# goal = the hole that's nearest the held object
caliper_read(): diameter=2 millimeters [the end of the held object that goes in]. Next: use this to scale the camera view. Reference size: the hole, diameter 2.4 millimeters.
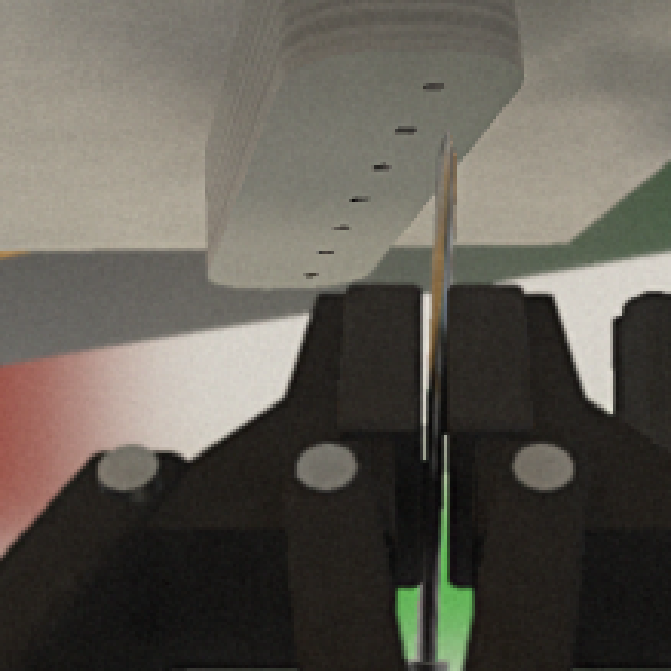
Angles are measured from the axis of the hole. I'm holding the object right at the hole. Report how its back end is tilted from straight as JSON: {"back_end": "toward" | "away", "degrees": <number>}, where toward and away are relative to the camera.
{"back_end": "away", "degrees": 4}
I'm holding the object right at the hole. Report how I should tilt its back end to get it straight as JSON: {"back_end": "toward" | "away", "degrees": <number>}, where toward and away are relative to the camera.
{"back_end": "toward", "degrees": 4}
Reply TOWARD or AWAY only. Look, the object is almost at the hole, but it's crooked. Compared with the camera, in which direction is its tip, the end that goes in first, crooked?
TOWARD
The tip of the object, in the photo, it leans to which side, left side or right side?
right
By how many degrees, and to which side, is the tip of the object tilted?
6° to the right
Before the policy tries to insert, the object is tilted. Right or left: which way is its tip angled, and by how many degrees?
Right, 6 degrees
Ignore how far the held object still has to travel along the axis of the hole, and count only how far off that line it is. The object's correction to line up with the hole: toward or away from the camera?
Away
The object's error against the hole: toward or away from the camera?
Toward
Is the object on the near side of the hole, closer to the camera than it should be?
Yes
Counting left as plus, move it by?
1.0 mm
